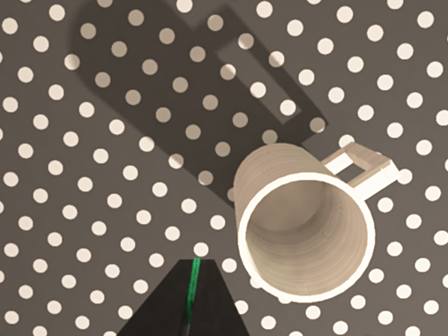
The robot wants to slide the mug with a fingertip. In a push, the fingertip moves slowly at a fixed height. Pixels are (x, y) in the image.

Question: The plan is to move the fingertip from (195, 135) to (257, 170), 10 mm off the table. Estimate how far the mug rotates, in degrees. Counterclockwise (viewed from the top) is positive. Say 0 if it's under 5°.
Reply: 0
